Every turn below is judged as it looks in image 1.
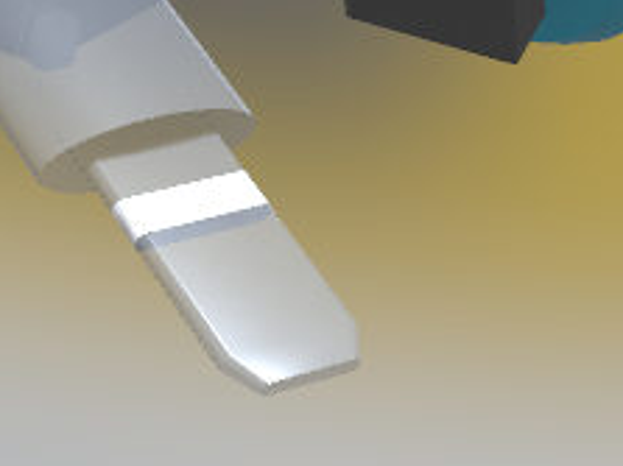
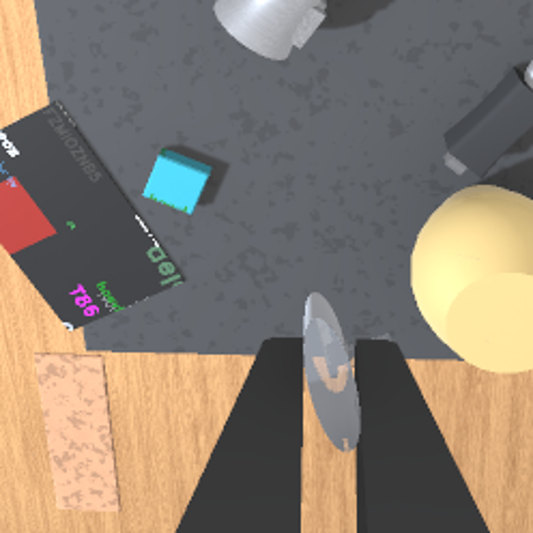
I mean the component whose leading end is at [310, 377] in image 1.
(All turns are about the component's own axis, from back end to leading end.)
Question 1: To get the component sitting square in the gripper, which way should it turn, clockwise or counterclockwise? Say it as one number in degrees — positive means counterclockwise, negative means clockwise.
+17
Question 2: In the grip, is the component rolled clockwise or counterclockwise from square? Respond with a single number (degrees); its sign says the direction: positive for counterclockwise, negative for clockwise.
-17
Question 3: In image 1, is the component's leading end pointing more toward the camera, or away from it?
toward
